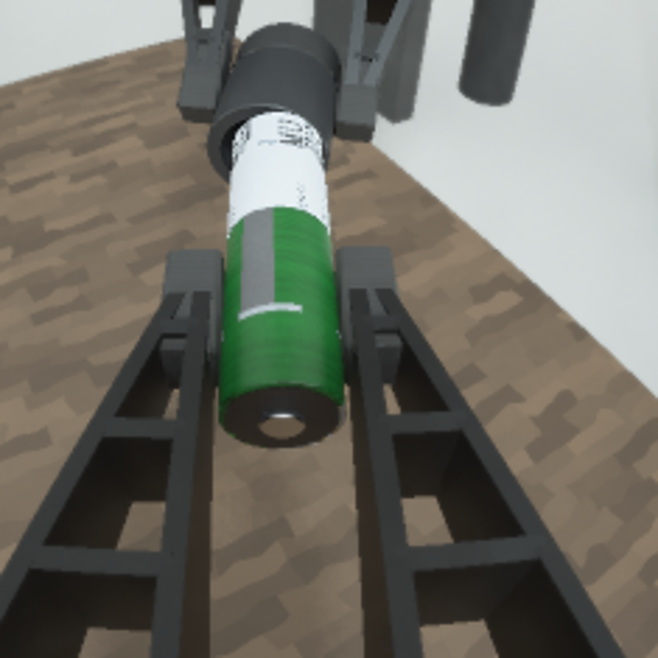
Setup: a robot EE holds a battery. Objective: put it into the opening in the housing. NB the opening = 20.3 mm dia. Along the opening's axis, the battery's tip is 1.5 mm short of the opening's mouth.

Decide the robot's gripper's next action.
Swing the battery's rear end 8 deg left and 6 deg farther from the camera, pivoting on its tip. Move the battery 1.8 mm left and 3.9 mm farther from the camera. Then slide it straight in.

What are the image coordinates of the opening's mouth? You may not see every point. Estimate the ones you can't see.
[266, 155]

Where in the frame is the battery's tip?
[277, 148]

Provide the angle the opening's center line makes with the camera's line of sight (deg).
41 deg

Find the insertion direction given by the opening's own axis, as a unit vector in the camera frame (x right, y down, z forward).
[0.14, -0.76, 0.63]

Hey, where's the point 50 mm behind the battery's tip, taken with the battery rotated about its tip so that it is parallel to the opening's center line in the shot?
[231, 348]

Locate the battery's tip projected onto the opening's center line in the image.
[265, 159]
